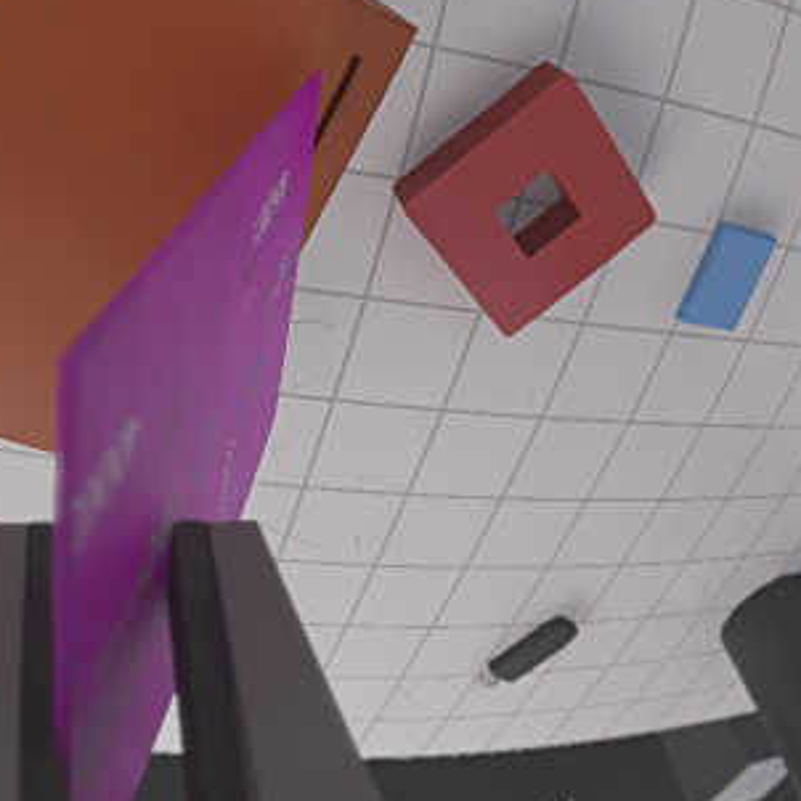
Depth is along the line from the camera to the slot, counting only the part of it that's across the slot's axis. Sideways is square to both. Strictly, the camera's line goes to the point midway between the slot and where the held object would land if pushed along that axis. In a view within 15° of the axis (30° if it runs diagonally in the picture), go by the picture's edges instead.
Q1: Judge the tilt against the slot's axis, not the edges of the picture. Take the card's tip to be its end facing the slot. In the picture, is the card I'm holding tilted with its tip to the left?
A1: No
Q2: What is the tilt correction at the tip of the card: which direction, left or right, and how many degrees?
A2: Left, 15°
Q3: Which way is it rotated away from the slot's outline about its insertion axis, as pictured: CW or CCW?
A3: CCW
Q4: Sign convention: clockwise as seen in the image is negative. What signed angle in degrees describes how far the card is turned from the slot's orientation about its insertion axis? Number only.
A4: 20
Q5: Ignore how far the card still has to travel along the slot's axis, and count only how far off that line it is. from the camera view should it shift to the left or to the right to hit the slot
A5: to the left
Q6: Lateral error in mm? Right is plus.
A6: 1 mm
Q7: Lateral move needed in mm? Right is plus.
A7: -1 mm
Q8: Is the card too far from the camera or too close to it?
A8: Too far from the camera, by 3 mm.
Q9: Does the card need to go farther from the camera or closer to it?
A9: Closer to the camera, by 3 mm.
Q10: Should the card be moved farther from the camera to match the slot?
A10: No
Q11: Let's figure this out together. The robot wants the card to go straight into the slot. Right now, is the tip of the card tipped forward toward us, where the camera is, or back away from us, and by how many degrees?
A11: Back away from us, 16 degrees.
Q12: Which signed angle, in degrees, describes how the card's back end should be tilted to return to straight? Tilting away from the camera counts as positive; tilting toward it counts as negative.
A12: +16°
